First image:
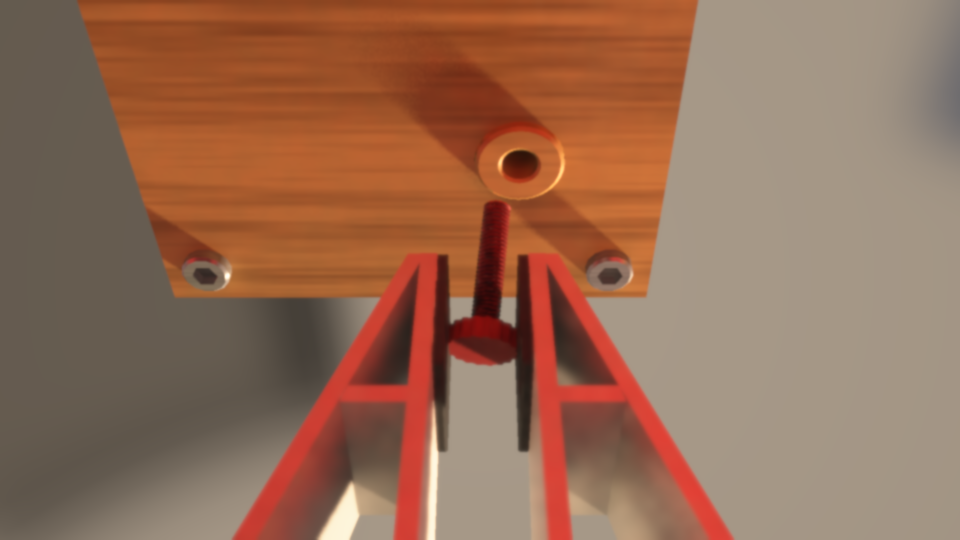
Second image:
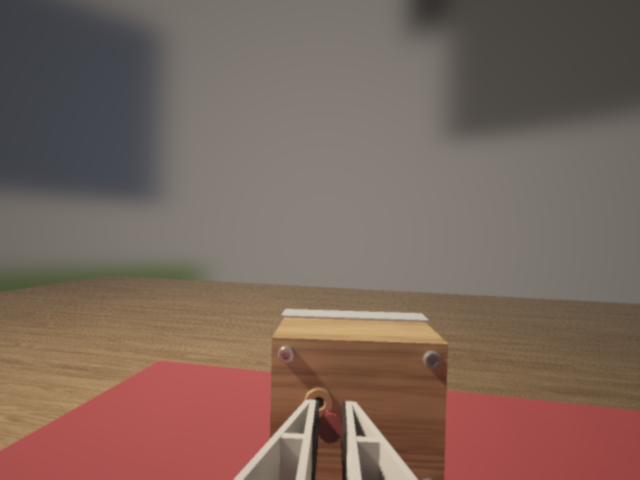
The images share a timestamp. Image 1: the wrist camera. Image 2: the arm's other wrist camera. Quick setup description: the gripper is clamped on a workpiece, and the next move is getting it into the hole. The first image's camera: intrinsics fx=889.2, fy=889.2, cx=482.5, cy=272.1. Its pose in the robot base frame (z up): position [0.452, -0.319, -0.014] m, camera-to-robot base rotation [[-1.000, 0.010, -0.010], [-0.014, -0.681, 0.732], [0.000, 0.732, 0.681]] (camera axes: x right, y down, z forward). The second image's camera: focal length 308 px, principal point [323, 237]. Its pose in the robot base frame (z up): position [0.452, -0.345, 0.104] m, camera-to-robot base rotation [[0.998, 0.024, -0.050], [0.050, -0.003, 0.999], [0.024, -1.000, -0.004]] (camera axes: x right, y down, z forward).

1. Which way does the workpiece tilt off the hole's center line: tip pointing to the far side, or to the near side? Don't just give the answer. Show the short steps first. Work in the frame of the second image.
Tip at [325, 414]
10 mm back along its center line: [328, 422]
If it were straight, that would be at [324, 434]
The difference has a component of 10.9 px to the near side
At about 3.37 px/mm, that's 10.9 / 3.37 = 3.2 mm
Its rear end leans asin(3.2 / 10) = 19° that way, so its tip points to the far side
Answer: far side
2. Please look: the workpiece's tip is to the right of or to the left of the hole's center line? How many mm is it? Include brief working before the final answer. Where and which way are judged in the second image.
Tip at [325, 414], hole at [318, 403]
Gap along the axis ≈ 7.0 mm
Pushed straight in, it lands at [326, 402]
Its miss has a component of 7.5 px right
Scale that way ≈ 2.86 px/mm
Offset = 7.5 / 2.86 = 2.6 mm
Answer: right, 2.6 mm
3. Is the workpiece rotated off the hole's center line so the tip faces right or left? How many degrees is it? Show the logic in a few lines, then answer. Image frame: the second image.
Tip at [325, 414]
10 mm back along its center line: [328, 422]
If it were straight, that would be at [324, 434]
The difference has a component of 2.7 px right
At about 3.39 px/mm, that's 2.7 / 3.39 = 0.8 mm
Its rear end leans asin(0.8 / 10) = 5° that way, so its tip points left
Answer: left, 5°
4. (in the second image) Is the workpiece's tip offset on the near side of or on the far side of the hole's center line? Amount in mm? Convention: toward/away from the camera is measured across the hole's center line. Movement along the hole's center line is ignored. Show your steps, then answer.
The second image: tip at [325, 414], hole at [318, 403]
The first image: tip at [497, 207], hole at [519, 166]
Let g be the gap along the axis, d the offset away from the second image's camera, and s the offset to the right in the second image
s ≈ 2.6 mm
In the second image it looks 2.9 mm out along the axis: 0.48 g + 0.88 d - 0.02 s = 2.9
In the first image it looks 4.2 mm out along the axis: 0.59 g - 0.8 d - 0.1 s = 4.2
Solving: g = 7.0 mm, d = -0.4 mm
Answer: near side, 0.4 mm
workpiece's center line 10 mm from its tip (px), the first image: [488, 289]
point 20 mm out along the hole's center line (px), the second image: [315, 441]
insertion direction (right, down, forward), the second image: [0.04, 0.00, 1.00]
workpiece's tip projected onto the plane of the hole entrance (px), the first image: [496, 168]
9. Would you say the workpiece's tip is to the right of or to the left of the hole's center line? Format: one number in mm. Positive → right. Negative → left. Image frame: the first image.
-2.7
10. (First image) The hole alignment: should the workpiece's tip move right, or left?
right
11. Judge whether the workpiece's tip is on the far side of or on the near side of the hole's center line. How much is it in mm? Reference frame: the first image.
far side, 0.2 mm
